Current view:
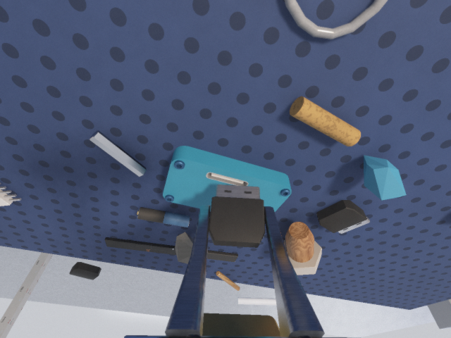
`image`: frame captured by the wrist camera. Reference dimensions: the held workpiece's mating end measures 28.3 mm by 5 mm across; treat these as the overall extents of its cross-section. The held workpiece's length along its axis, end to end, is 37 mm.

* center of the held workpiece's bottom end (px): (237, 187)
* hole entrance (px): (227, 179)
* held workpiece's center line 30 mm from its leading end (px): (236, 232)
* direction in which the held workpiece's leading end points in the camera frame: [0.06, -0.80, 0.59]
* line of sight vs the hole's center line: 48.3 deg
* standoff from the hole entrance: 7.4 mm
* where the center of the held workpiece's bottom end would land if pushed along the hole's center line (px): (237, 178)
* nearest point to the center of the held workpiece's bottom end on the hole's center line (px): (227, 188)
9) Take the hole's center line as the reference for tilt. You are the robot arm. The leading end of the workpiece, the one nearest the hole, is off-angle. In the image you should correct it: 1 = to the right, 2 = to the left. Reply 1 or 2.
2
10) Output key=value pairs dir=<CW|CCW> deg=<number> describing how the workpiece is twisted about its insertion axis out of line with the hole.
dir=CCW deg=18.2
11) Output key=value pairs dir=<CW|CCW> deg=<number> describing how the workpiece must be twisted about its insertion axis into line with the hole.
dir=CW deg=18.2
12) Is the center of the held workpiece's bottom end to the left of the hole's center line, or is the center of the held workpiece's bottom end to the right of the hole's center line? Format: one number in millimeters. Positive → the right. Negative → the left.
+6.9
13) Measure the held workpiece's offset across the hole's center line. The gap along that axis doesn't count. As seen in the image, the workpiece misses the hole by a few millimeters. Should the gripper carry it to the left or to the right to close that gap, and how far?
To the left, 6.9 mm
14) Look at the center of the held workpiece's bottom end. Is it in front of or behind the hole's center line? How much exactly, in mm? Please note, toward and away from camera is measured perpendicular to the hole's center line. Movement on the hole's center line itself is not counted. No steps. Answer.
in front, 1.2 mm
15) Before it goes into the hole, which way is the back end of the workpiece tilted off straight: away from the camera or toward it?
The back end is tilted 8.0° away from the camera.
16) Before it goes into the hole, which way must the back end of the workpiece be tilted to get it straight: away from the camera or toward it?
The back end must be tilted 8.0° toward the camera.
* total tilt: 8.2 deg
